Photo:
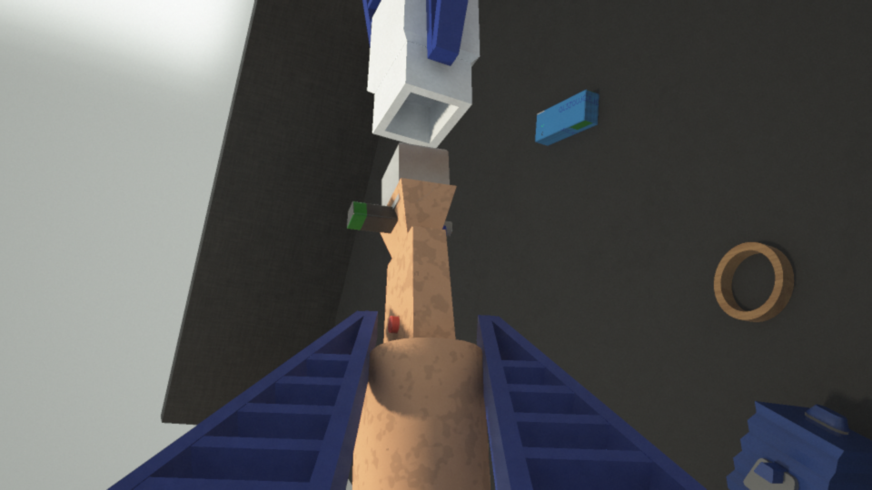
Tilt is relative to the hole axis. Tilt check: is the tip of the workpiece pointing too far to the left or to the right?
left
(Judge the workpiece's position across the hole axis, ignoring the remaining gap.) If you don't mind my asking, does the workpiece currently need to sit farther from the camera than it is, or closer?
closer
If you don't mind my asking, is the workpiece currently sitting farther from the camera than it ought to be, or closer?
farther
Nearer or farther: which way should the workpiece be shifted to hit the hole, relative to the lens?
Nearer
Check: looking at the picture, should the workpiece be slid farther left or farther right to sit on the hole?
Farther right
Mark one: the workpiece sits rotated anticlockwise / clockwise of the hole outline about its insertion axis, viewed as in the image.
anticlockwise
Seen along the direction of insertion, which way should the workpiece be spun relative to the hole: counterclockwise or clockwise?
It should be spun clockwise.
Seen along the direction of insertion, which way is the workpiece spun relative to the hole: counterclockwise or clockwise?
It's spun counterclockwise.
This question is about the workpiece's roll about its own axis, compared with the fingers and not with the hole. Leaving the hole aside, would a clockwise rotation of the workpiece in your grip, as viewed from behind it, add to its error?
Yes
